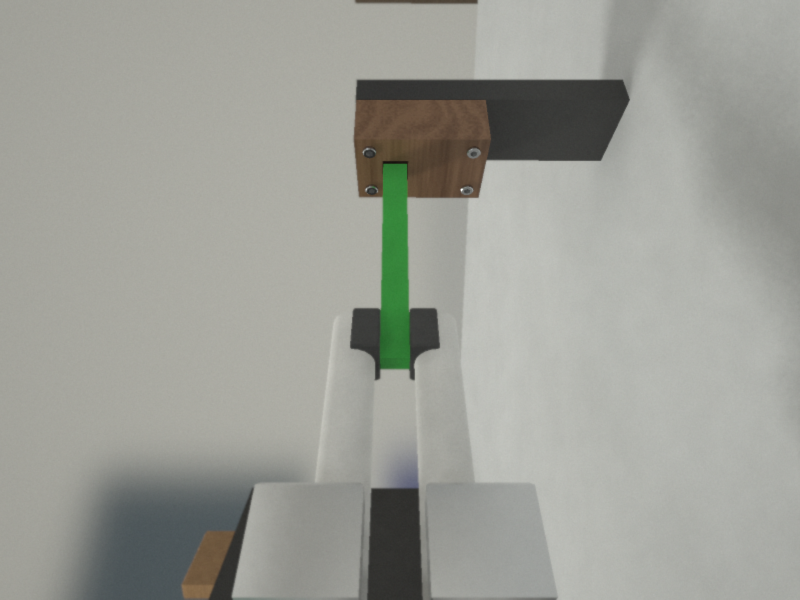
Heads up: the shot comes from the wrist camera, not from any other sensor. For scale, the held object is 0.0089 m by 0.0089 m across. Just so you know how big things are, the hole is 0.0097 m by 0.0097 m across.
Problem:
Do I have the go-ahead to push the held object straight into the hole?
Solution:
Yes. It's lined up and straight, so push it straight in.
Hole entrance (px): (395, 170)
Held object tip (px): (395, 172)
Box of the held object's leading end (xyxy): [383, 163, 406, 180]
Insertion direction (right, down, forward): [0.00, -0.86, 0.51]
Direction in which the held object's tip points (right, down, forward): [0.00, -0.86, 0.51]
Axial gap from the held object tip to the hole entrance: 0.11 cm
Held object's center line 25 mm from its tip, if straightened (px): (394, 224)
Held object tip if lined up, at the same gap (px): (395, 172)
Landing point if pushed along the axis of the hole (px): (395, 170)
